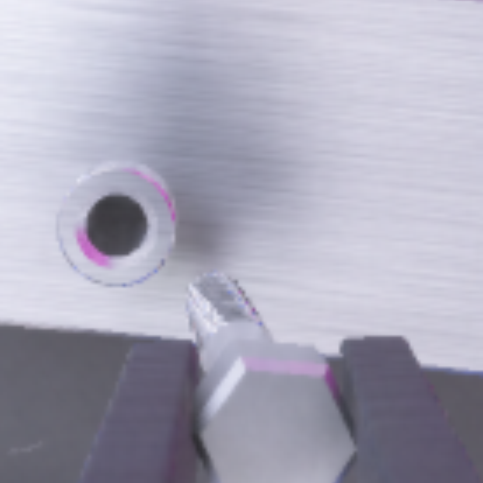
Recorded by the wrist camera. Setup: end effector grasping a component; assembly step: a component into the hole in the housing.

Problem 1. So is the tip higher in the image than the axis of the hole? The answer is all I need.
no

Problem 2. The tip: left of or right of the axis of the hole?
right

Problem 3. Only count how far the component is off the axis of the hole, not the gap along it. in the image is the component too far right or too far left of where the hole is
too far right
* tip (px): [214, 302]
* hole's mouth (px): [116, 227]
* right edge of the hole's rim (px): [147, 227]
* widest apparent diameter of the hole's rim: 64 px
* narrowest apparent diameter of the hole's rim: 63 px
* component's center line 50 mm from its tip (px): [274, 432]
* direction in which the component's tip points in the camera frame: [-0.04, 0.06, 1.00]
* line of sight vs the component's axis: 13.0 deg
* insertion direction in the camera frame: [0.03, 0.05, 1.00]
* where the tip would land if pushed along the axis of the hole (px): [213, 290]
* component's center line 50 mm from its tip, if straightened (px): [232, 439]
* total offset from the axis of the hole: 15.6 mm
